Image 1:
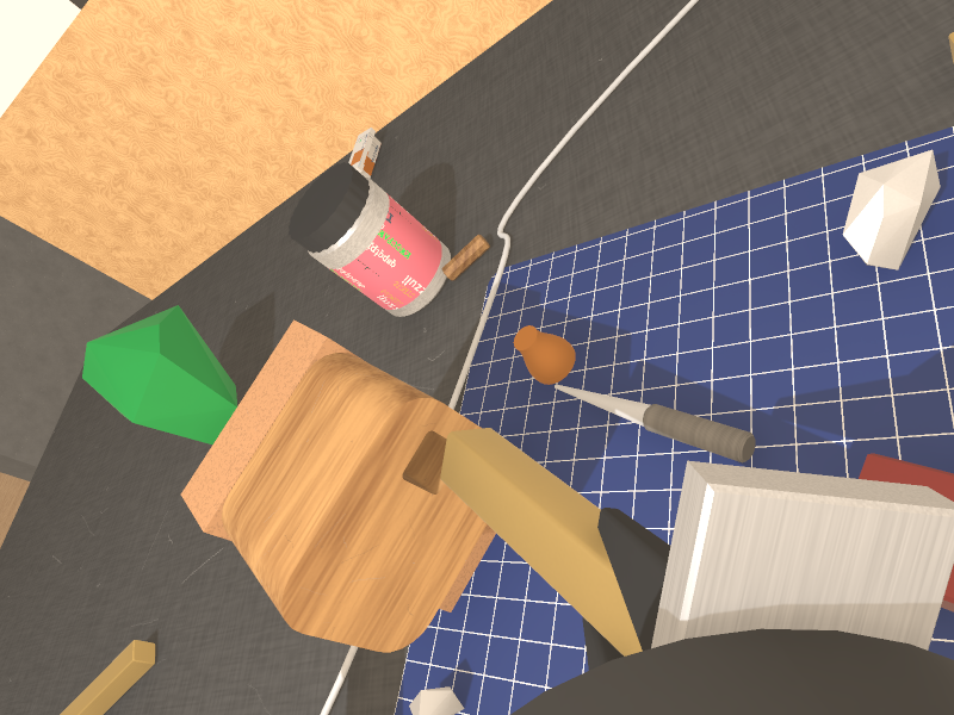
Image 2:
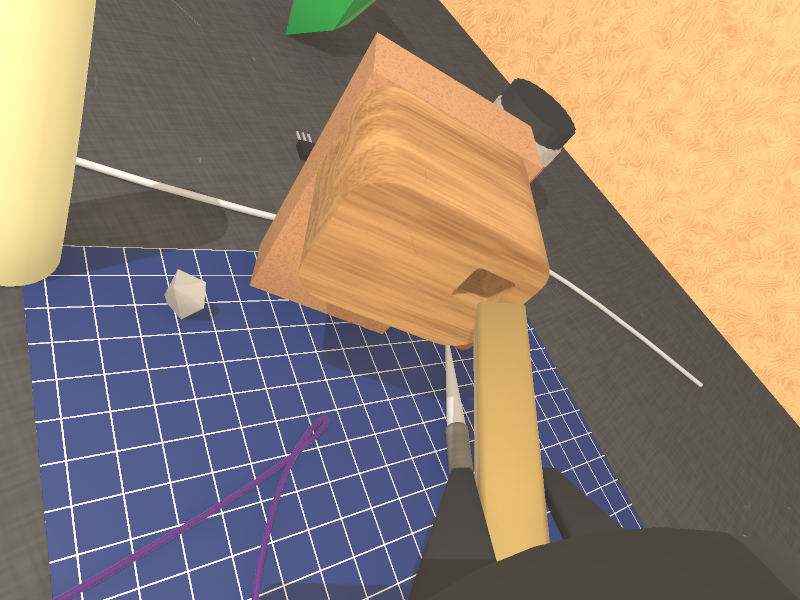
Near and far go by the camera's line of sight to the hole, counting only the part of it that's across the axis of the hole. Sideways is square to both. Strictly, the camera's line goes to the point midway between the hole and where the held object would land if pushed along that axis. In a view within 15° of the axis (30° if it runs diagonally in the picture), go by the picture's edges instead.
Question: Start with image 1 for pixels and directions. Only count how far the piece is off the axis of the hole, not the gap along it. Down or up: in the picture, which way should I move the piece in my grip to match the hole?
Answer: down
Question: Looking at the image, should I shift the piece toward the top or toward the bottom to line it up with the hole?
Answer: Shift it toward the bottom of the image.
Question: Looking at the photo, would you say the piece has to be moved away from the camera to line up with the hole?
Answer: No
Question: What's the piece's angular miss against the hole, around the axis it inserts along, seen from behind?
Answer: 31 degrees counterclockwise
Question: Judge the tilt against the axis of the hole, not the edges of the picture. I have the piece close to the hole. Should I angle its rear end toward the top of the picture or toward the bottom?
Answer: Top
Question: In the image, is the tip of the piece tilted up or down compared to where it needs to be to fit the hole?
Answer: up
